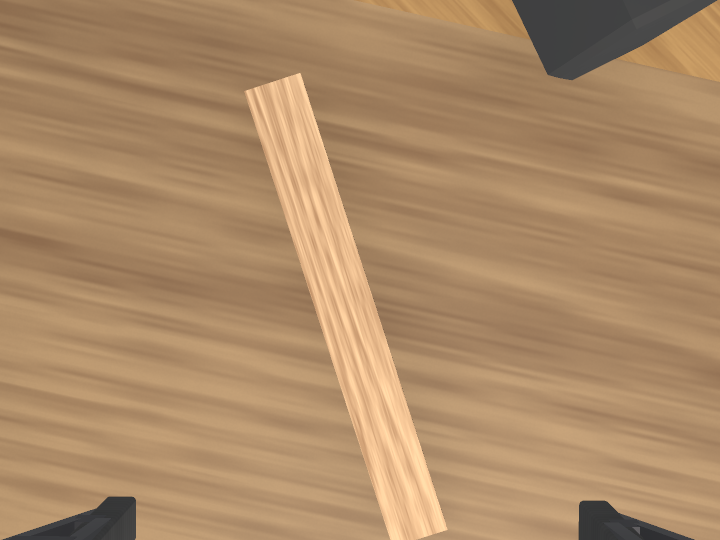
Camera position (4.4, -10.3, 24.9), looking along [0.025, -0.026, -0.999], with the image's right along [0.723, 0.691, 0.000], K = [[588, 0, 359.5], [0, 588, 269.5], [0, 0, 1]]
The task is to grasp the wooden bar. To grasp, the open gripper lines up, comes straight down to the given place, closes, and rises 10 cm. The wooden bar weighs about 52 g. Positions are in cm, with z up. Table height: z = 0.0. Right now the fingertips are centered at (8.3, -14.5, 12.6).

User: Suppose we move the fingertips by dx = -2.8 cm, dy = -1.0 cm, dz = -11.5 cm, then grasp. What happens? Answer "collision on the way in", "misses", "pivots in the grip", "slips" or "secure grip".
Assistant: secure grip

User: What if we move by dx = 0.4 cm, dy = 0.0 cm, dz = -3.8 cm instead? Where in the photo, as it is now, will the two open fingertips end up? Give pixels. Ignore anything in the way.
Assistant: (198, 463) and (536, 466)
